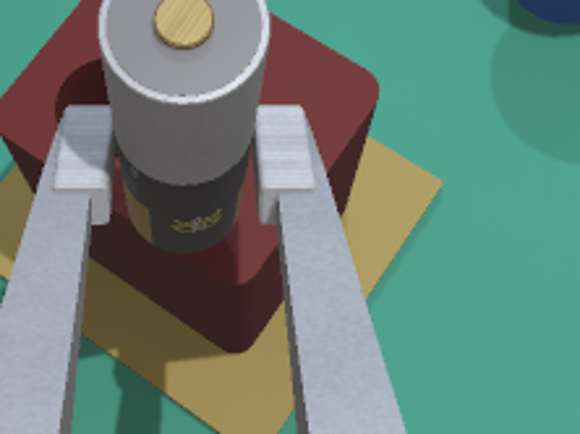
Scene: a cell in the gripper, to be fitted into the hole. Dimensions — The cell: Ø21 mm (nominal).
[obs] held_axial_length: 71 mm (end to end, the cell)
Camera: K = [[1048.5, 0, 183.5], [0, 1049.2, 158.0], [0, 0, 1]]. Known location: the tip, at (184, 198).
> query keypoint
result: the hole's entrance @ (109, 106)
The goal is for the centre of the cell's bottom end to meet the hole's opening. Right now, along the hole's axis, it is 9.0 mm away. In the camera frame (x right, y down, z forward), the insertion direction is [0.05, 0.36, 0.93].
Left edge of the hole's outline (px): (55, 119)
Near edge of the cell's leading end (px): (197, 252)
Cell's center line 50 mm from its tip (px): (184, 89)
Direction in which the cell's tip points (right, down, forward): [0.00, 0.34, 0.94]
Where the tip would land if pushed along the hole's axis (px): (186, 213)
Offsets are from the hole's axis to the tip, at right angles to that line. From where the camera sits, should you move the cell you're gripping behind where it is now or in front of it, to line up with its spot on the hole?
Behind
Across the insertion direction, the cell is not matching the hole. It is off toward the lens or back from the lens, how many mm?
Toward the lens, 25.5 mm.
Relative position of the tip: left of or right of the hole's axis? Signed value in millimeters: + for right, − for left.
9.9
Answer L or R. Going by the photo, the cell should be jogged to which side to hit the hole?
L
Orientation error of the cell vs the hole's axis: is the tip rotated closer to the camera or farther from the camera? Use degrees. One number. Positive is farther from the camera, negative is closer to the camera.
1.9
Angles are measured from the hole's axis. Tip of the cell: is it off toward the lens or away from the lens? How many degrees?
Away from the lens, 1.9°
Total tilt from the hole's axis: 3.2°
